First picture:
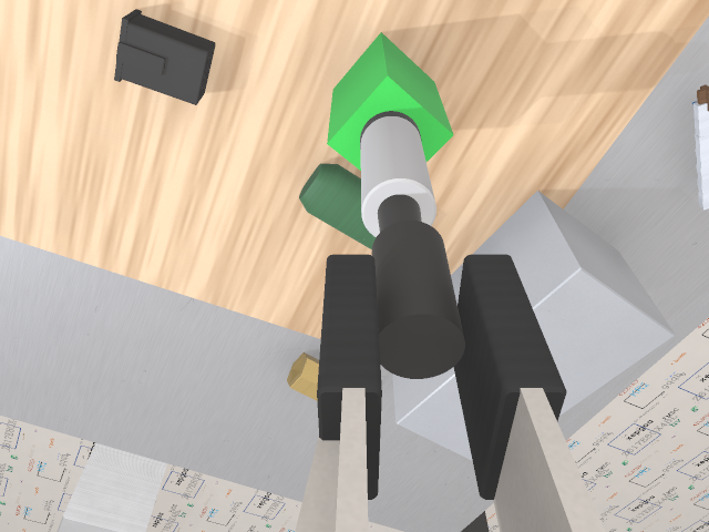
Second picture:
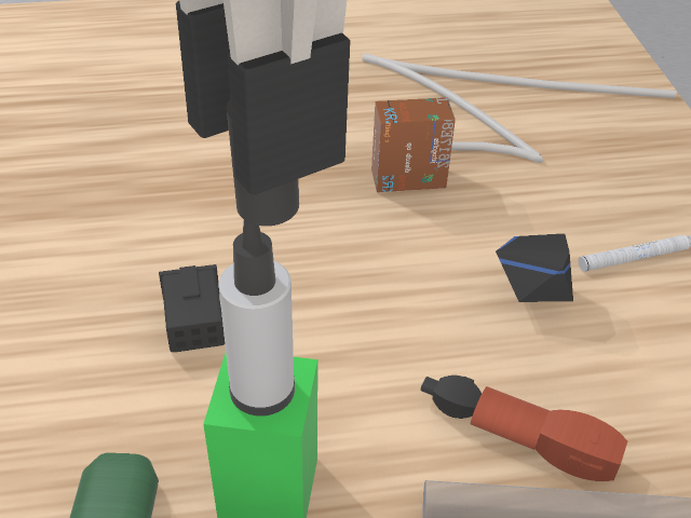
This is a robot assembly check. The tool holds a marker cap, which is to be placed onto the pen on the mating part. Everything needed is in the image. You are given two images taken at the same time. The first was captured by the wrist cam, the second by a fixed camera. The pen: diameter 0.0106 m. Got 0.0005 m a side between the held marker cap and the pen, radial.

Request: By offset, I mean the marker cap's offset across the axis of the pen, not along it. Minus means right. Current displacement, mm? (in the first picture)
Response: -1.0 mm
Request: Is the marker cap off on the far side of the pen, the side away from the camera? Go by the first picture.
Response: No
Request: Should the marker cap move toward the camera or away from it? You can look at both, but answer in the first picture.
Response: away
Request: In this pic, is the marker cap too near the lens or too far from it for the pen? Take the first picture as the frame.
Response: Too near
